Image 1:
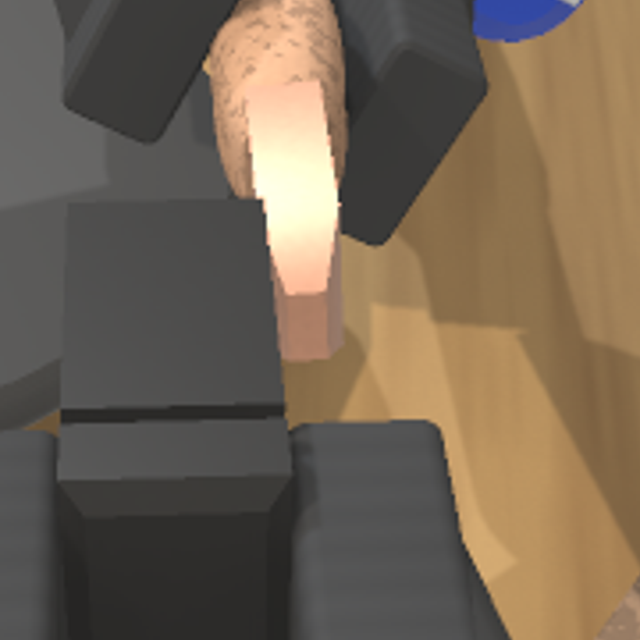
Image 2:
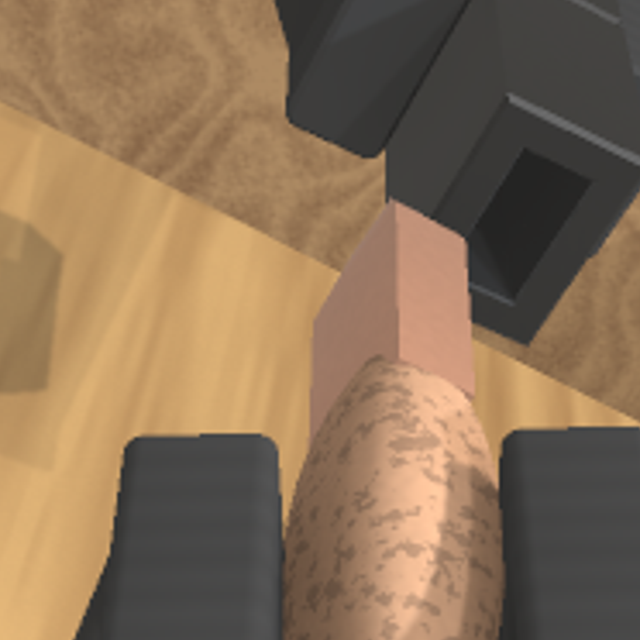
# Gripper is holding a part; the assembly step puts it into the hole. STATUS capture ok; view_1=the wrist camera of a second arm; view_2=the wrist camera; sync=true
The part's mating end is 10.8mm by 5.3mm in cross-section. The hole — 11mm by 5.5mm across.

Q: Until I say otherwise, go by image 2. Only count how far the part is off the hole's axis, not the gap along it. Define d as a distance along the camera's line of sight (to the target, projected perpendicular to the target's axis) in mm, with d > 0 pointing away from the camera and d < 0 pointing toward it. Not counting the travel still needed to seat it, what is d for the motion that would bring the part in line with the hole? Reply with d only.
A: 2
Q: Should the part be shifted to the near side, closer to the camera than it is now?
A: No
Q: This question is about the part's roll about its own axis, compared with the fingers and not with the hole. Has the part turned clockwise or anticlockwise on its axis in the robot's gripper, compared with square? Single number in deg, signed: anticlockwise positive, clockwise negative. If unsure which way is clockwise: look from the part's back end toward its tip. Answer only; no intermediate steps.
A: -32
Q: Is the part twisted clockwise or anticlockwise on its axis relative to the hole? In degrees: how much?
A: 3° clockwise
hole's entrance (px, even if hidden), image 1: [169, 317]
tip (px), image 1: [307, 327]
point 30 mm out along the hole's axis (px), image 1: [161, 86]
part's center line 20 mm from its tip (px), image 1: [288, 171]
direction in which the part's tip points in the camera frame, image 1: [0.03, 0.64, -0.77]
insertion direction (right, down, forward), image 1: [0.04, 0.65, -0.76]
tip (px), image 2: [387, 234]
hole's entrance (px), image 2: [518, 228]
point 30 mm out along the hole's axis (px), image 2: [549, 496]
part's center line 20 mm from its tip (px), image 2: [389, 410]
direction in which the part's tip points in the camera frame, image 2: [-0.02, -0.68, 0.74]
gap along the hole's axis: 3 mm
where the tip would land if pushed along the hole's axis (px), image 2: [386, 211]
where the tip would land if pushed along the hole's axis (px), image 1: [311, 354]
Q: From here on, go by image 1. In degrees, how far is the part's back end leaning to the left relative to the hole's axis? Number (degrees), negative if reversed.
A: 0
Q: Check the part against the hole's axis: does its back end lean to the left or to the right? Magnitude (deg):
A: 0°
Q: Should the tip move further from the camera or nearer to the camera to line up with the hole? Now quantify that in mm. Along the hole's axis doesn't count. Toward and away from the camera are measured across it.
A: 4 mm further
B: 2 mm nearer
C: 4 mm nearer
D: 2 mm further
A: C
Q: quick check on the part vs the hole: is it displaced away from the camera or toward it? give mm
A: away from the camera, 4 mm
